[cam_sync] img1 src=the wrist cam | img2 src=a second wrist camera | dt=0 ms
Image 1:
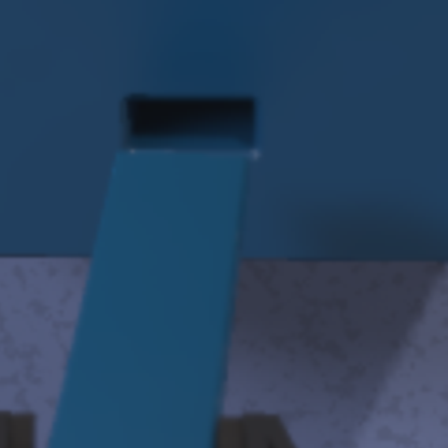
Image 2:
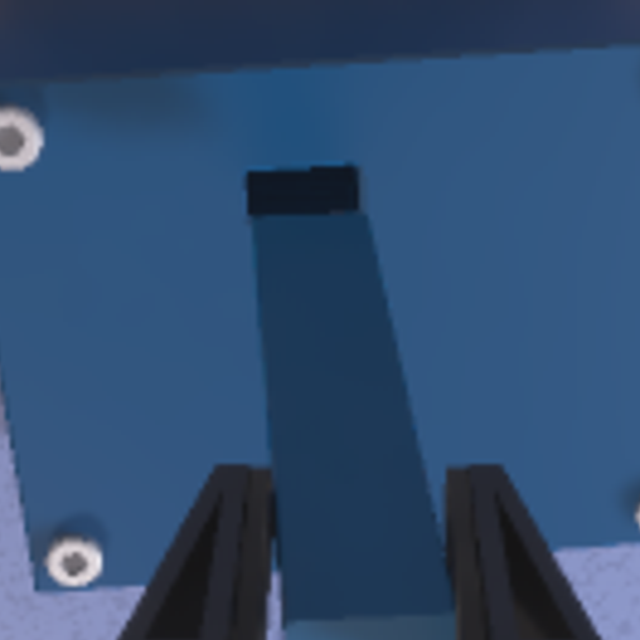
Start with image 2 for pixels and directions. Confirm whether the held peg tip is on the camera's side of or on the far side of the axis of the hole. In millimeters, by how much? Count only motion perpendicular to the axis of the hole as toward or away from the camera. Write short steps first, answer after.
Image 2: tip at (310, 238), hole at (303, 194)
Image 1: tip at (181, 179), hole at (191, 127)
Let g be the gap along the axis, d the offset away from image 2's camera, and s the offset to the right in image 2
s ≈ 0.0 mm
In image 2 it looks 4.5 mm out along the axis: 0.36 g + 0.93 d = 4.5
In image 1 it looks 4.8 mm out along the axis: 0.39 g - 0.88 d + 0.26 s = 4.8
Solving: g = 12.4 mm, d = 0.0 mm
Final answer: 0.0 mm
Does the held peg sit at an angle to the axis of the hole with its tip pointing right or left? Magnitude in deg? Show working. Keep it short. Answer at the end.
Tip at (310, 238)
50 mm back along its center line: (348, 493)
If it were straight, that would be at (352, 483)
The difference has a component of 5.2 px left
At about 12.61 px/mm, that's 5.2 / 12.61 = 0.4 mm
Its back end leans asin(0.4 / 50) = 0° that way
Final answer: 0°
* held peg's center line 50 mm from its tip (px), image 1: (136, 437)
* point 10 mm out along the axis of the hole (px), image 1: (183, 168)
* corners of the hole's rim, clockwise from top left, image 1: (126, 100), (255, 101), (255, 153), (128, 152)
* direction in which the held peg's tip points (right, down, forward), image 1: [0.09, -0.40, 0.91]
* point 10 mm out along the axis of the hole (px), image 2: (309, 229)
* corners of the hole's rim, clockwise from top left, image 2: (244, 173), (358, 166), (360, 213), (248, 221)
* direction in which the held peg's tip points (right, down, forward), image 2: [-0.09, -0.56, 0.82]
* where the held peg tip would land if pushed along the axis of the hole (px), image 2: (303, 194)
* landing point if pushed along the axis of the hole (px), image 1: (191, 126)
